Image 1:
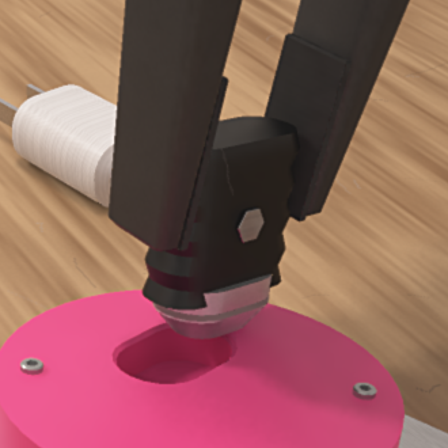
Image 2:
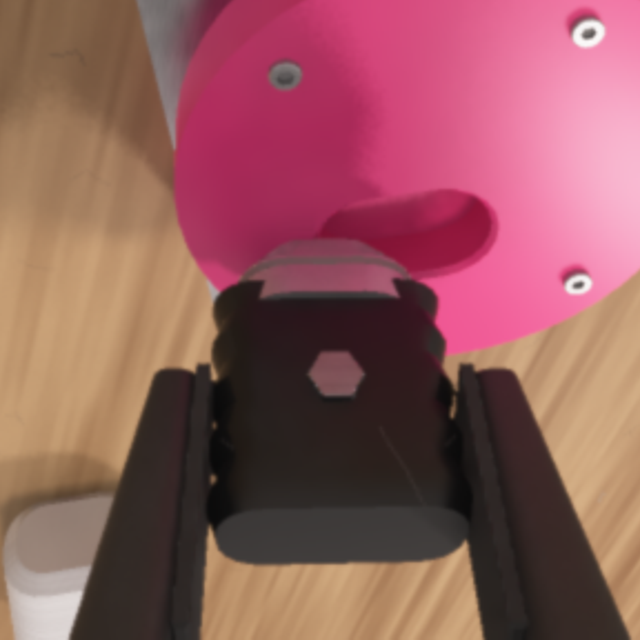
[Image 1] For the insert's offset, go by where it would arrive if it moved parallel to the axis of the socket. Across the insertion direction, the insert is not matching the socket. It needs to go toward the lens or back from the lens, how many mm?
Toward the lens, 12.5 mm.
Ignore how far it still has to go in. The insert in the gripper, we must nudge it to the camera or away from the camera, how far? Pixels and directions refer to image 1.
To the camera, 12.5 mm.
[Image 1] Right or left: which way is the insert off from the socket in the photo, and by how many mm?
Right, 6.3 mm
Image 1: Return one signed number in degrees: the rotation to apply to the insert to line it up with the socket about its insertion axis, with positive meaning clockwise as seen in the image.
-8.6
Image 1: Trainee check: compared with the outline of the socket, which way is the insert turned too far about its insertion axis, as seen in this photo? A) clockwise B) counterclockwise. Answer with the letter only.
A
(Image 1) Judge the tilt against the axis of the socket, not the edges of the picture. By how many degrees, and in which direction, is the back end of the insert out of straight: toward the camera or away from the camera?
3.8°, away from the camera
